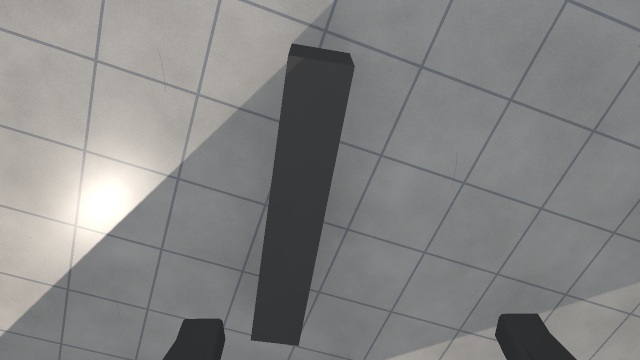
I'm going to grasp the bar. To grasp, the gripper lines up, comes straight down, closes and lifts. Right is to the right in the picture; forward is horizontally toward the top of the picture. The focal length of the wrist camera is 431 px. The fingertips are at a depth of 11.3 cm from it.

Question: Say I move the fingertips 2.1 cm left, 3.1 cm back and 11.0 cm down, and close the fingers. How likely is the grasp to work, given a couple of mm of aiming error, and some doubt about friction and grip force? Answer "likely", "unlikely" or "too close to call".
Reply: likely

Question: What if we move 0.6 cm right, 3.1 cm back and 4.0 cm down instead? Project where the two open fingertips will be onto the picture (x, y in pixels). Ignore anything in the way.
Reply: (269, 309) and (457, 306)
